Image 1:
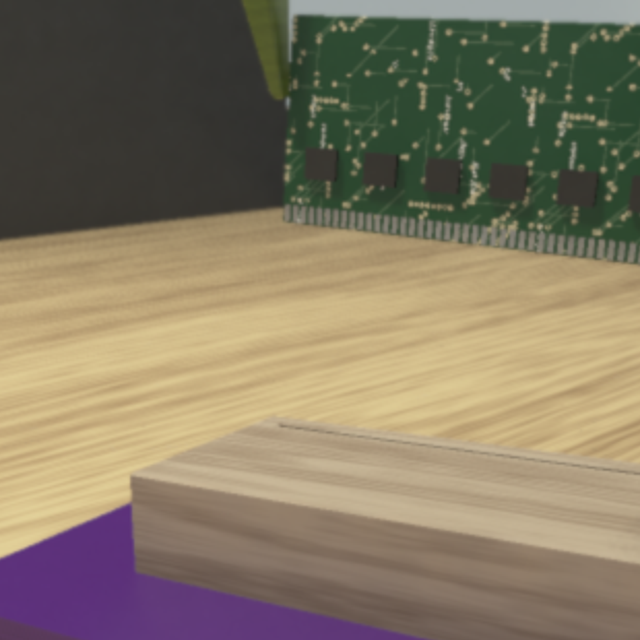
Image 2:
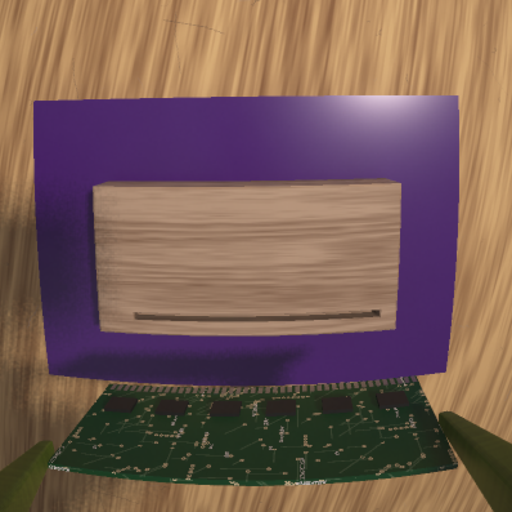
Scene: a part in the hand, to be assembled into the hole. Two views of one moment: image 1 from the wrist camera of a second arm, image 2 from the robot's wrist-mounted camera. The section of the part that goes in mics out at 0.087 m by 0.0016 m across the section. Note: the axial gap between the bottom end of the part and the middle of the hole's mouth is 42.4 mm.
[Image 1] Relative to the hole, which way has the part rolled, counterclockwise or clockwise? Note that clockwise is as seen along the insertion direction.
counterclockwise

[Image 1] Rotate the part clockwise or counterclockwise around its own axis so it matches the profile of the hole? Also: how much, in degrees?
clockwise, 3°

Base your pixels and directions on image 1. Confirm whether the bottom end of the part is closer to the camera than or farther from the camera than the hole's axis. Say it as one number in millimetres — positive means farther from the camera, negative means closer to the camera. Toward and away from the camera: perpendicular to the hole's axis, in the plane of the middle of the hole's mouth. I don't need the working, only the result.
5

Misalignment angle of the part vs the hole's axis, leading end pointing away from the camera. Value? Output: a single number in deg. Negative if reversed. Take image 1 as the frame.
2

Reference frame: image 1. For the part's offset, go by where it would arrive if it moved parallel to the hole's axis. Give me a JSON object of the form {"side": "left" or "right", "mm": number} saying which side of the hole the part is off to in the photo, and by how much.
{"side": "right", "mm": 3}

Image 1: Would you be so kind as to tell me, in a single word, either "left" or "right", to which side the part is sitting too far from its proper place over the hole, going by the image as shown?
right
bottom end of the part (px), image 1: [468, 243]
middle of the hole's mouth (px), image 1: [452, 447]
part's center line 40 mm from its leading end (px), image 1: [488, 38]
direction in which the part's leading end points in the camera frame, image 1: [-0.03, 0.94, 0.35]
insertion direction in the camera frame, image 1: [0.04, 0.95, 0.29]
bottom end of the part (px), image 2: [259, 389]
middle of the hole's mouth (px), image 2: [257, 318]
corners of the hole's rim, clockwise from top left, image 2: [137, 313], [376, 310], [376, 317], [137, 319]
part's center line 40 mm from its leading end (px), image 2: [245, 474]
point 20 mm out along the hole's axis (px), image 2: [258, 340]
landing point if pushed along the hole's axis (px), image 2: [256, 333]
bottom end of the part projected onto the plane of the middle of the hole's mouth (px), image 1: [464, 441]
